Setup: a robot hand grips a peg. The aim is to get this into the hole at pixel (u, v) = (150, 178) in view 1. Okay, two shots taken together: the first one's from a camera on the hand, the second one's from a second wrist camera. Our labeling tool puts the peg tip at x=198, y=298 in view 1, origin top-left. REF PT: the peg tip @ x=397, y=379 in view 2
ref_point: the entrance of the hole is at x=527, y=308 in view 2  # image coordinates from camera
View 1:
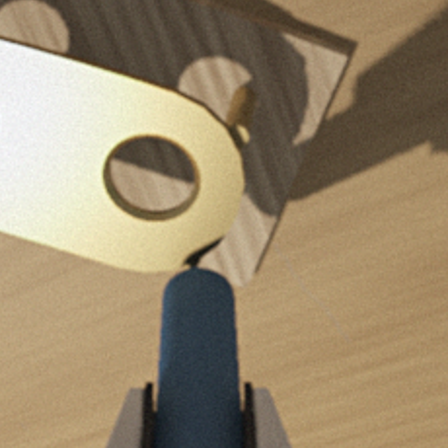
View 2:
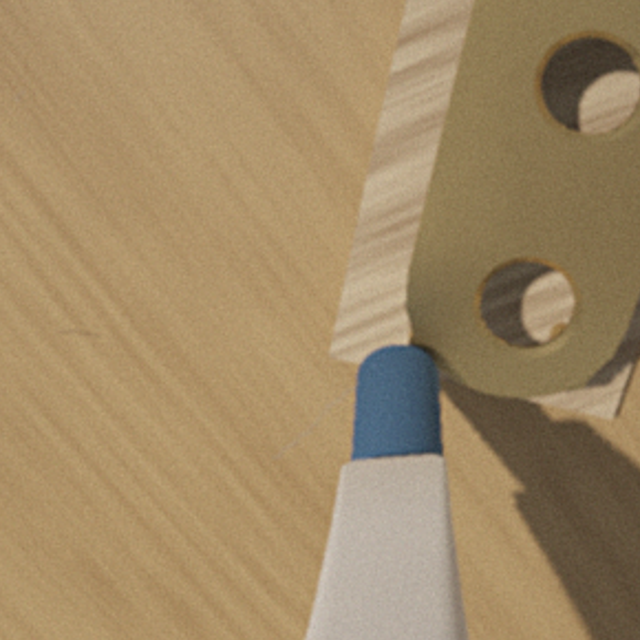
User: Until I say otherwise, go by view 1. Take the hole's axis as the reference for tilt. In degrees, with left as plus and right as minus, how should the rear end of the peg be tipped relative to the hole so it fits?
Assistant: +7°

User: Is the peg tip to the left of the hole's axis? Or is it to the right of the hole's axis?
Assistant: right

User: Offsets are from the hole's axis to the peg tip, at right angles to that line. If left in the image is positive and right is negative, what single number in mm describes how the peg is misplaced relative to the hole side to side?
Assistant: -15.4 mm

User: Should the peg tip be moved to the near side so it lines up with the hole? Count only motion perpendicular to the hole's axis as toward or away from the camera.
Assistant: yes

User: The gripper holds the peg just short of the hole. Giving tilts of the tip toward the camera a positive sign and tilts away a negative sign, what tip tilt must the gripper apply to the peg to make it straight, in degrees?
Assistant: +3°

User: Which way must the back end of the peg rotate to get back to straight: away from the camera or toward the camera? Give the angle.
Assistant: Away from the camera, 3°

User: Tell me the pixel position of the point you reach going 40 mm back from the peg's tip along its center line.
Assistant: x=198, y=435

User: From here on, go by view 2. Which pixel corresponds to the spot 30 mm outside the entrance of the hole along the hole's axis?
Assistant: x=544, y=384

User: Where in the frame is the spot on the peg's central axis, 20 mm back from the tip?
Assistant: x=397, y=449

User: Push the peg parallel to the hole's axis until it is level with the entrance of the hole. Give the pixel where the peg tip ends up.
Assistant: x=398, y=367

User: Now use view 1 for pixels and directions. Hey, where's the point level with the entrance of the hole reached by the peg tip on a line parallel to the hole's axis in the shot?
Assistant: x=201, y=284

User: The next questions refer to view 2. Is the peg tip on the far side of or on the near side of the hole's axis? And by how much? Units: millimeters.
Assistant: far side, 9.9 mm

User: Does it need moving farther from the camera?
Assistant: No.
